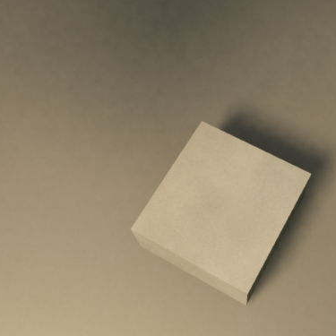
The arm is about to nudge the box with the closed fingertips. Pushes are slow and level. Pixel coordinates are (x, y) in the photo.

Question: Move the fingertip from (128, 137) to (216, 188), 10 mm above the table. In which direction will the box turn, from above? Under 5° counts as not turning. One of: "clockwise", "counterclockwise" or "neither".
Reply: clockwise
